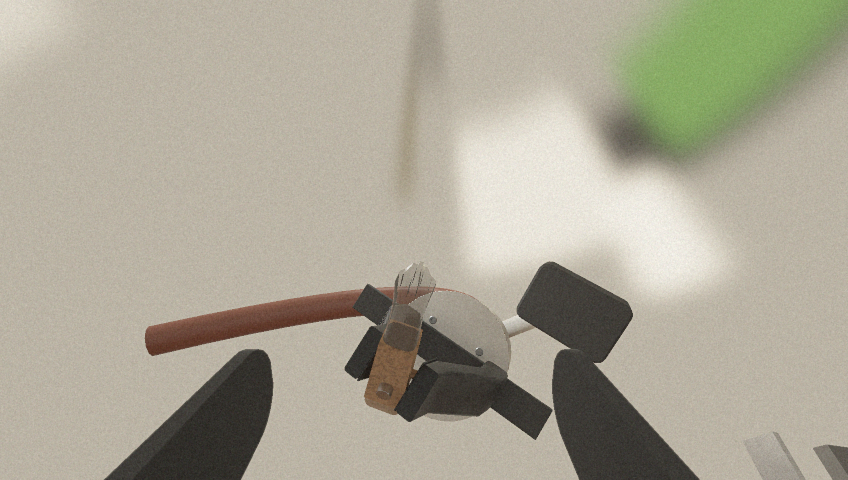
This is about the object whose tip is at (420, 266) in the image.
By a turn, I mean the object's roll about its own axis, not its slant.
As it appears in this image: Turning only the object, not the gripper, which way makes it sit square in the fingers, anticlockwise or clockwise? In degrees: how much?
19° clockwise
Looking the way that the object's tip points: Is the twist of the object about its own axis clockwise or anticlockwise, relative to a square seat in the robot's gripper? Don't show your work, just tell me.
Clockwise
